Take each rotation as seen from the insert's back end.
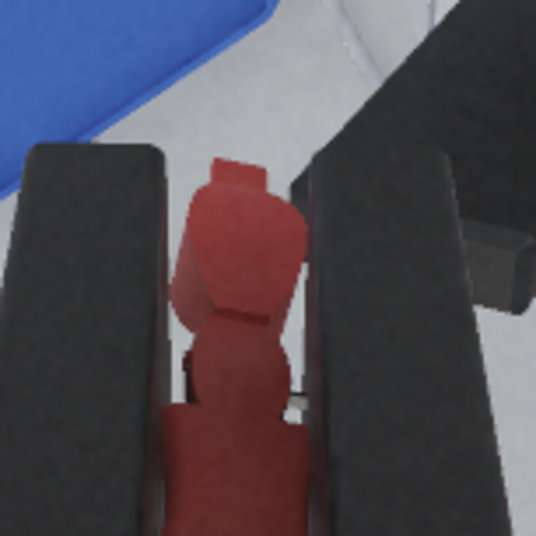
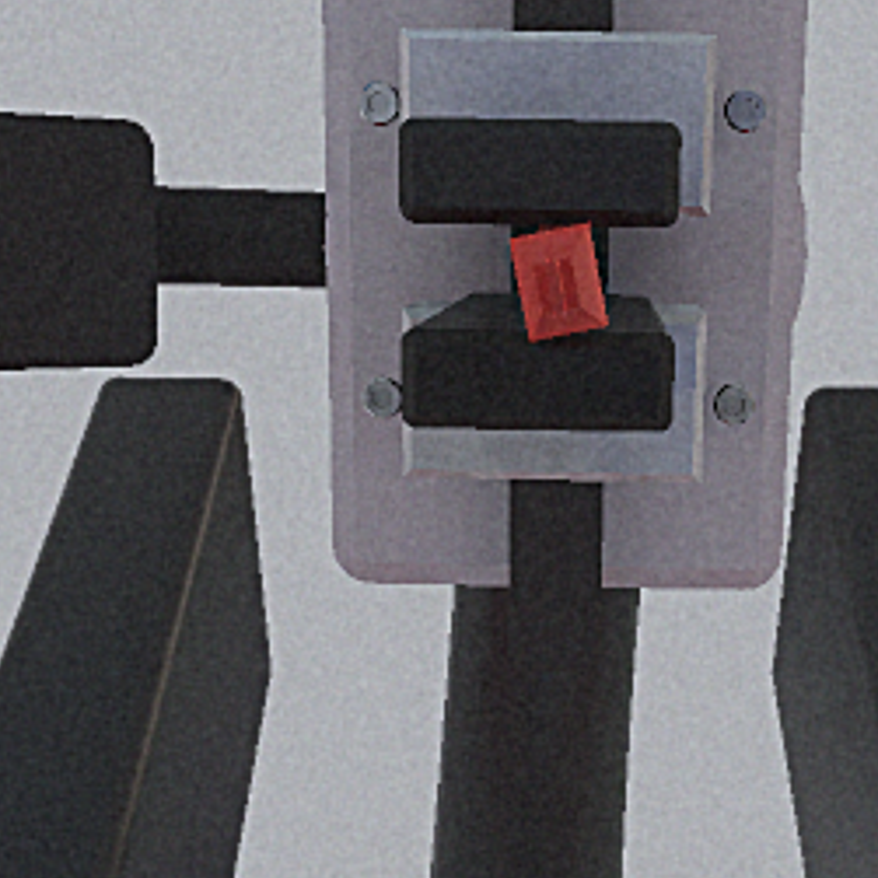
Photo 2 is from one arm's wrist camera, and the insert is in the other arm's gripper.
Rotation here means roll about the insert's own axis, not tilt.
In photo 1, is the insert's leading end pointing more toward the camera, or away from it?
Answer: away
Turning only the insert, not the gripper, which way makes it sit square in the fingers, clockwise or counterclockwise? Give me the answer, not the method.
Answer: counterclockwise
